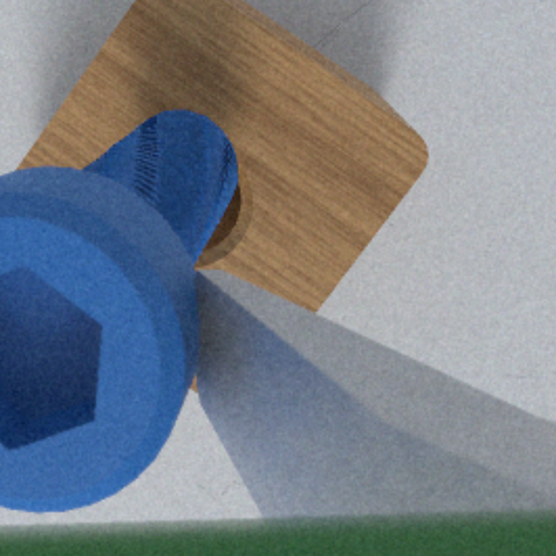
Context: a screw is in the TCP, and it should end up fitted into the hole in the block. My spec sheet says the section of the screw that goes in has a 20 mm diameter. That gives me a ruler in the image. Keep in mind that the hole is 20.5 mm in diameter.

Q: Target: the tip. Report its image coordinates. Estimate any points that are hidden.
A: (180, 166)

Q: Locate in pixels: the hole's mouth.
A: (181, 199)

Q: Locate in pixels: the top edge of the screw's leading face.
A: (181, 113)

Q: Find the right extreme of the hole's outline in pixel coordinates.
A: (241, 202)

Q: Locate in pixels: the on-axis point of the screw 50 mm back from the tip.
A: (129, 226)

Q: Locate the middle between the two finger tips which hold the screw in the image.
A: (36, 337)

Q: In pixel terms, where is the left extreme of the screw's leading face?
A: (127, 163)

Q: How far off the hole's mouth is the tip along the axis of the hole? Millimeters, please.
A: Can't tell exactly from nearly end-on: probably 3 to 29 mm. A look from the side would settle it.

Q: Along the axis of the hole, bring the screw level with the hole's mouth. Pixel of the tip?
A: (182, 159)

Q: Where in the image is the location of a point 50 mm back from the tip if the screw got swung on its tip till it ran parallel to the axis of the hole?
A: (170, 226)

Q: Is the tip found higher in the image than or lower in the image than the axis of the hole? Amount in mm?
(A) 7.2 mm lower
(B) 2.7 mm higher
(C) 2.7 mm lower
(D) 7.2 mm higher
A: D

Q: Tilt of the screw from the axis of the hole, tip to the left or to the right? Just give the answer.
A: Right

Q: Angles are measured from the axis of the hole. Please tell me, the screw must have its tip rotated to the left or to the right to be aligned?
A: To the left.
